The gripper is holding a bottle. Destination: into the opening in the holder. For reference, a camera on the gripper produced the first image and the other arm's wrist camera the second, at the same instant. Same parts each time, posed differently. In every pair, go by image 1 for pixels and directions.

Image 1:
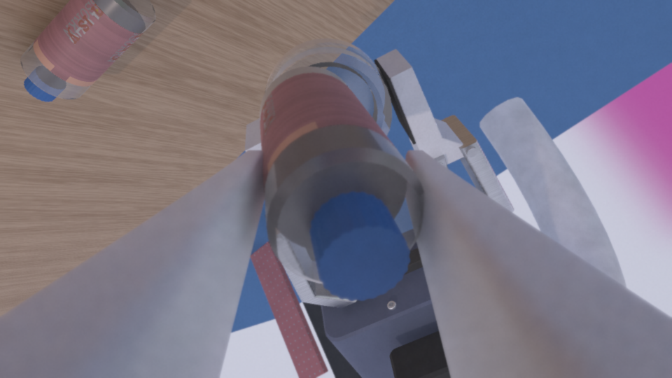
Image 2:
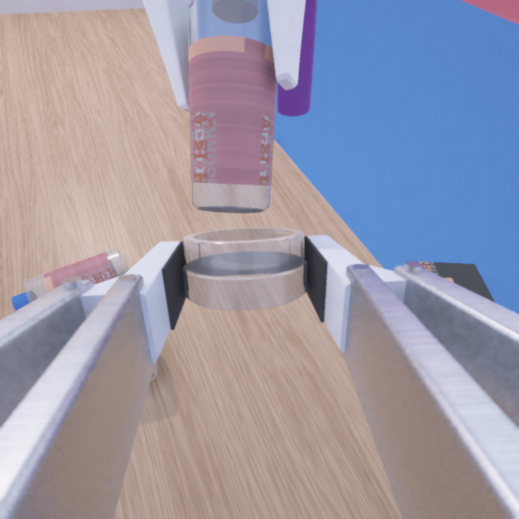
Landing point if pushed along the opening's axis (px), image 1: [307, 105]

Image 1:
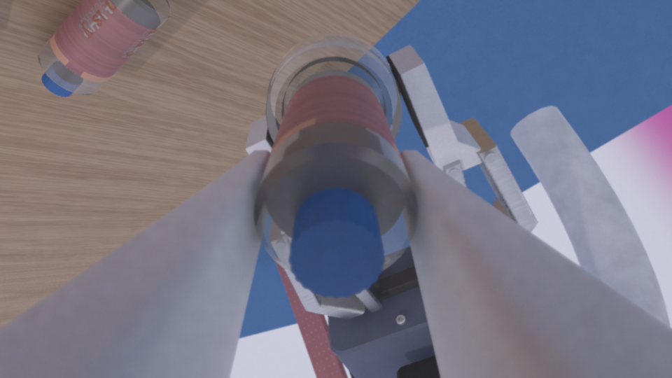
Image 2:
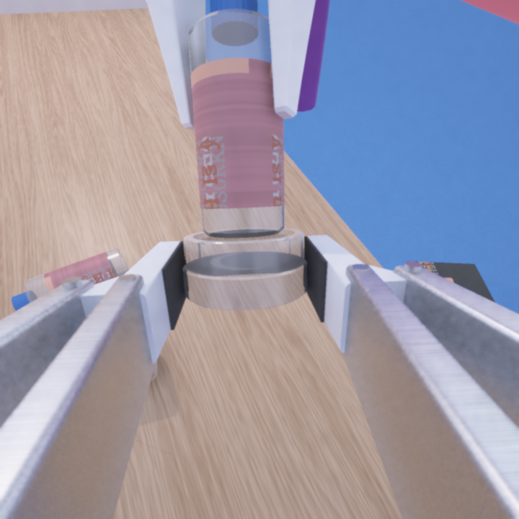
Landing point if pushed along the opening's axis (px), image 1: [333, 116]

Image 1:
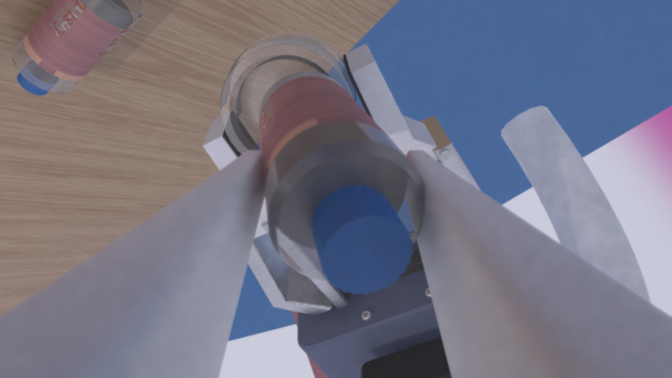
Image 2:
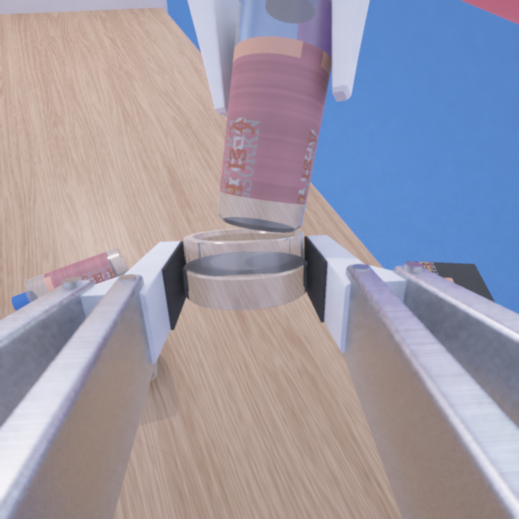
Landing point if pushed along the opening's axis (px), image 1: [306, 115]
